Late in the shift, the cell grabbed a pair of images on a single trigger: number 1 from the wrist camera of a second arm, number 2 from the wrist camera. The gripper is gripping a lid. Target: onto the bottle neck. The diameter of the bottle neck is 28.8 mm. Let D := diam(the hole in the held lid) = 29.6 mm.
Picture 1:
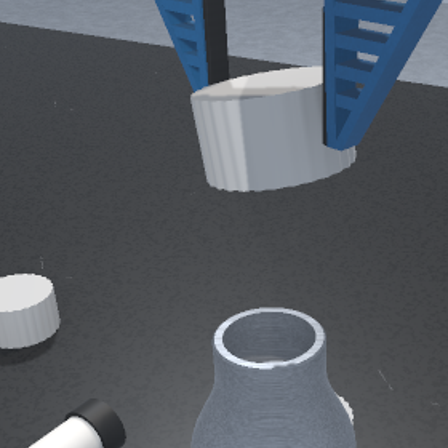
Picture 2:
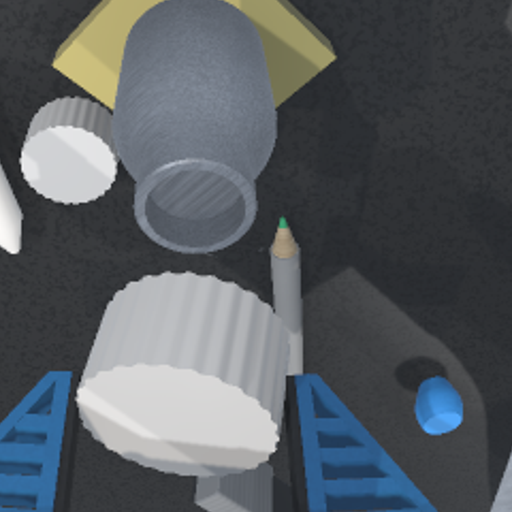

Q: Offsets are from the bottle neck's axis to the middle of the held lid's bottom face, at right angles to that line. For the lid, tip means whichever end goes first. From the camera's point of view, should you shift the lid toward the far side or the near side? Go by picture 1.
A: The near side
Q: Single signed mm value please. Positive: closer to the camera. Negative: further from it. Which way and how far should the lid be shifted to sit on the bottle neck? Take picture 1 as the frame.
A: 4.2
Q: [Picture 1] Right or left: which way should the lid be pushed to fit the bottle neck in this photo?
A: It should be pushed to the left.
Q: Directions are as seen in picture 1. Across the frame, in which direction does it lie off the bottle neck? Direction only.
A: right
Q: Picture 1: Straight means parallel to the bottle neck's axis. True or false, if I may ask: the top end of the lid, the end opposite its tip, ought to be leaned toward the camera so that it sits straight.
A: True
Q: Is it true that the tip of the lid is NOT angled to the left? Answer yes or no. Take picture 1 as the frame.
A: yes
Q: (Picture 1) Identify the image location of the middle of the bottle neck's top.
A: (269, 336)
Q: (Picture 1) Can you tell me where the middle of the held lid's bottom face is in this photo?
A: (281, 167)
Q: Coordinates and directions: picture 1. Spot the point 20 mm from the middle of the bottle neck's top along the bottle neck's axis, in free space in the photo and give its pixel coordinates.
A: (266, 266)
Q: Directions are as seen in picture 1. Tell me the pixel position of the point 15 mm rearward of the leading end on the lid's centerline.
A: (270, 101)
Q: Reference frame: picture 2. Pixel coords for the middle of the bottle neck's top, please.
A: (195, 210)
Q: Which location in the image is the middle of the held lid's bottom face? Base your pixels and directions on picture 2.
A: (195, 339)
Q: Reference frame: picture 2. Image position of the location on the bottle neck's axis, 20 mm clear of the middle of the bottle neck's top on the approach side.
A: (195, 271)
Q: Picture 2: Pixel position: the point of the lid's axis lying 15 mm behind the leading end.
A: (180, 407)
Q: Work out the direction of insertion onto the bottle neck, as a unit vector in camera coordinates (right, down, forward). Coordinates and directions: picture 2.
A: [0.02, -0.69, 0.72]
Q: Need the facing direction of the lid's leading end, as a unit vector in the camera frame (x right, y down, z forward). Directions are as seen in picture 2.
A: [0.20, -0.69, 0.70]
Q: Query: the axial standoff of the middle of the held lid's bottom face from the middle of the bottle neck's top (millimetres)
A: 43.2 mm
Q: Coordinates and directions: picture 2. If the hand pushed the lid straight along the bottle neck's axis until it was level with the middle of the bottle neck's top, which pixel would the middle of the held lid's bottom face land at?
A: (195, 190)
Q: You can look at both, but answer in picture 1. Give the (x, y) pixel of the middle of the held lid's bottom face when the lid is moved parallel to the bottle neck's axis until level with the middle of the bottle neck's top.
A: (285, 326)
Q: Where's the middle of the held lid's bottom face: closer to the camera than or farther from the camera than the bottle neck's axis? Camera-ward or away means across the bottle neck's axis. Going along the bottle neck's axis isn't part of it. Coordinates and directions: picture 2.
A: closer
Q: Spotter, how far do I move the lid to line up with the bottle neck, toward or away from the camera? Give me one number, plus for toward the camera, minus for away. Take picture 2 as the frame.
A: -6.0 mm
